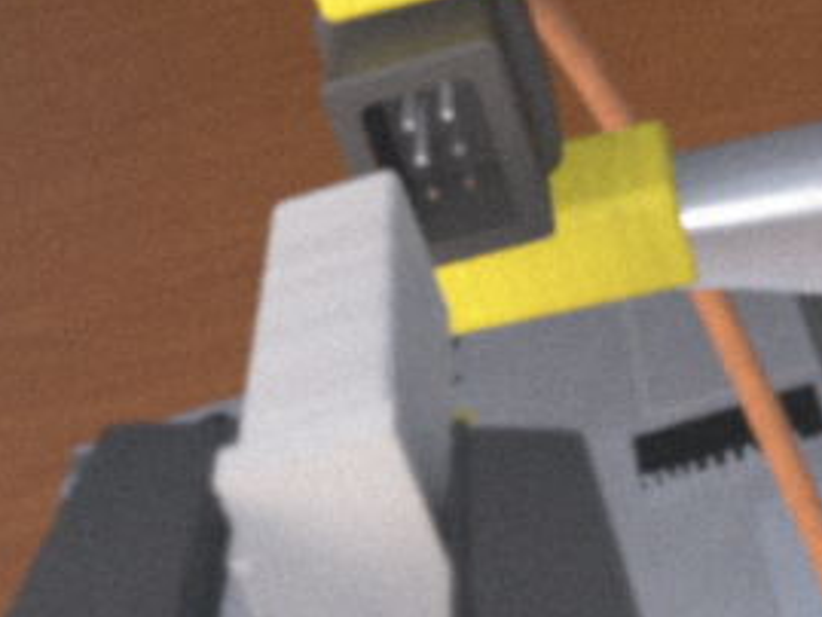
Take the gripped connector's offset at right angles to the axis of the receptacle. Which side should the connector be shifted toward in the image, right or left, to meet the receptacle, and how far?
Right, 5 mm
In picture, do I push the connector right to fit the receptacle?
Yes
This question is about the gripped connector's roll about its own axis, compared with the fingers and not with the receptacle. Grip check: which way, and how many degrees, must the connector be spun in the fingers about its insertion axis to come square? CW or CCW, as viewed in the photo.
CW 19°
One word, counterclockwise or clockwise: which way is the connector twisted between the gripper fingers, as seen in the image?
counterclockwise
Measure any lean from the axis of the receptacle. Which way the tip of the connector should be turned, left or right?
It should be turned to the right.
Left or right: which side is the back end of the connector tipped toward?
Right
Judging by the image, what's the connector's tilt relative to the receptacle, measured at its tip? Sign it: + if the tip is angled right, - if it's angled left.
-2°
